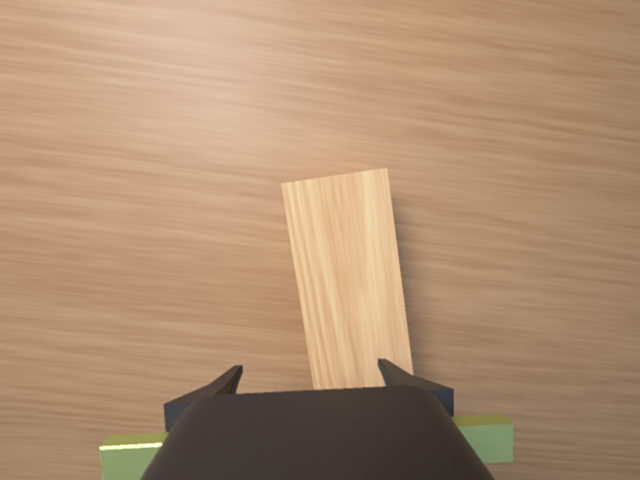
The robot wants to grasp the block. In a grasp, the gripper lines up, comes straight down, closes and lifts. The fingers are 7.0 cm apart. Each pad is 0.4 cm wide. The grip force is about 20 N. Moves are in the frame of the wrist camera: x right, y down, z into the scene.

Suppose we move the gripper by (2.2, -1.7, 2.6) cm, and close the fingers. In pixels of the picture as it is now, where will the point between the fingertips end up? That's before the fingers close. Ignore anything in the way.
(347, 319)

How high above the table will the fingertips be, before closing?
3.3 cm

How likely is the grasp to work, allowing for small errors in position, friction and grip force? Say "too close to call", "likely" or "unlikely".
too close to call

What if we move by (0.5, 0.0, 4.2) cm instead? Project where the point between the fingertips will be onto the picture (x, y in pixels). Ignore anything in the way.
(320, 338)

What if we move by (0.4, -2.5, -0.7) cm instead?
(317, 320)
